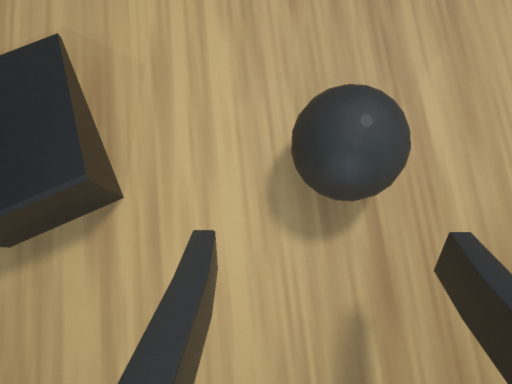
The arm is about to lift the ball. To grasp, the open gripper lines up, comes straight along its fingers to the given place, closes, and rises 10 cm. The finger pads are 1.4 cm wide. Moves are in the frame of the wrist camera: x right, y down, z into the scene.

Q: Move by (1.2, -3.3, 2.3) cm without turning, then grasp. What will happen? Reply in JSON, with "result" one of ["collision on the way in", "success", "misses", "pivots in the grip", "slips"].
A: {"result": "success"}
